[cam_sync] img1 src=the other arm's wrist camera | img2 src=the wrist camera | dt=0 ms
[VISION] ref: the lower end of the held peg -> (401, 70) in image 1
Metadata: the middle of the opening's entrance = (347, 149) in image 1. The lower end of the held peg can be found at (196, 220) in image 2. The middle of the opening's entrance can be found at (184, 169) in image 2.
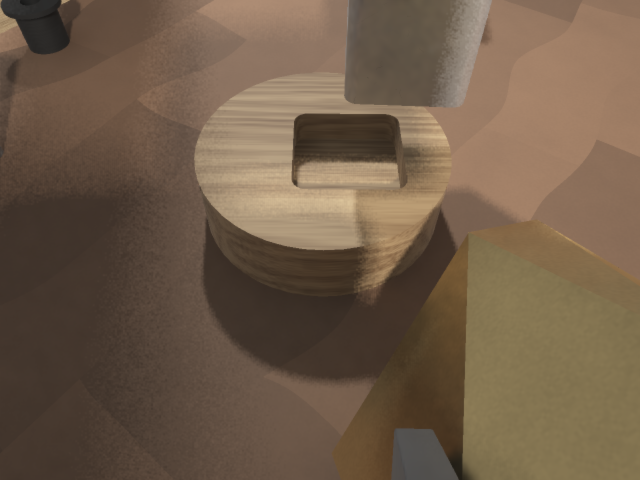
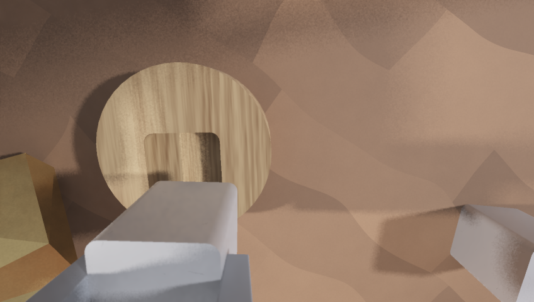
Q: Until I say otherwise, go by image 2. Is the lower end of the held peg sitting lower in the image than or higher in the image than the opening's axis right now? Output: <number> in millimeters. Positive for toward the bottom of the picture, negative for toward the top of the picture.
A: 14

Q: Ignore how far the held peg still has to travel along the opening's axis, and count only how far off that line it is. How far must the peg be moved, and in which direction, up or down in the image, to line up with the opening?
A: 14 mm up

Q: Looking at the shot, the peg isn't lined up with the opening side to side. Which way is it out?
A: Right

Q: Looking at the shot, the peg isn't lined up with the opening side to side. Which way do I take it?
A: Left

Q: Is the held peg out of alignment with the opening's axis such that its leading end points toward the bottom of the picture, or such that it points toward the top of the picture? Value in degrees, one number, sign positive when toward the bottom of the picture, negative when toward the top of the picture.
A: 0

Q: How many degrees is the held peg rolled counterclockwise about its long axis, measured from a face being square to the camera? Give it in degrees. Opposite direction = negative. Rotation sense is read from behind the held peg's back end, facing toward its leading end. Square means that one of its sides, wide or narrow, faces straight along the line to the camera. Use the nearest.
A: 26

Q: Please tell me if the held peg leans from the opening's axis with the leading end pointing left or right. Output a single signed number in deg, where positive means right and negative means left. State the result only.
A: 0

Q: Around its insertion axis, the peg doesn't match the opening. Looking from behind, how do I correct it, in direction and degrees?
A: Counter-clockwise by 3°
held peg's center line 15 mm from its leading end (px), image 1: (409, 18)
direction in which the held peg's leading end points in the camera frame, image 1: [-0.01, 0.61, 0.79]
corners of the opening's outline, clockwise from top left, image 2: (142, 133), (219, 132), (223, 204), (151, 205)
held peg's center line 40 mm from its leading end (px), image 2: (157, 297)
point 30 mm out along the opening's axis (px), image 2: (159, 195)
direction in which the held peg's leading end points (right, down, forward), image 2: [0.01, -0.22, 0.98]
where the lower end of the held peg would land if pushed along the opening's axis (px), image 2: (206, 199)
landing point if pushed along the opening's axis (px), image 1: (392, 129)

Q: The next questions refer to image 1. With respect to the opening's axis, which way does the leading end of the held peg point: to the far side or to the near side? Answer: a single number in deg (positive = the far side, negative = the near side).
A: 0
